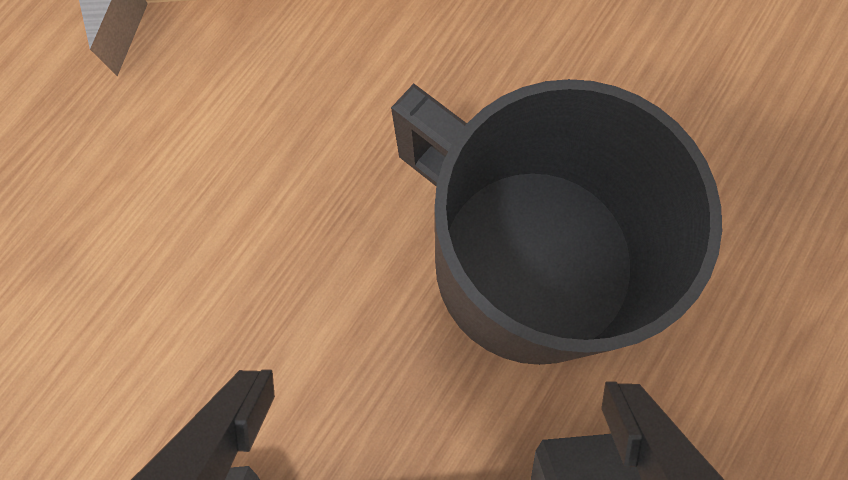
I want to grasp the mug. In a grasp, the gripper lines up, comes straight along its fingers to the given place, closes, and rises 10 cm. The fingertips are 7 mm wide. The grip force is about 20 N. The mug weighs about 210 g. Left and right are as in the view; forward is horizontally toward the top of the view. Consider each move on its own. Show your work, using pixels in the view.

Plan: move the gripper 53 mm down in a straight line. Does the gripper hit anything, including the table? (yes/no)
Path of the gripper's tip: [437, 388] to [437, 389]
Height above the table: 127 mm to 73 mm
Nothing is in the way.
Answer: no

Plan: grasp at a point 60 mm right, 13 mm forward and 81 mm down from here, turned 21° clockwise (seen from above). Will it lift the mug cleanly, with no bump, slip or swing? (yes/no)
Open fingertips: [523, 310] and [709, 387]
Their height above the table: 46 mm
Way in: a finger hits the mug at [513, 337].
Answer: no

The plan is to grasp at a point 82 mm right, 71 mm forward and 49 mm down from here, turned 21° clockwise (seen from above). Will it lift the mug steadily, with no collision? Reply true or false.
Open fingertips: [602, 114] and [808, 190]
Their height above the table: 77 mm
Way in: clear.
The fingers overlap it by 3 mm from their tips.
They meet a corner or a slope.
That's too steep for friction to hold.
Answer: false
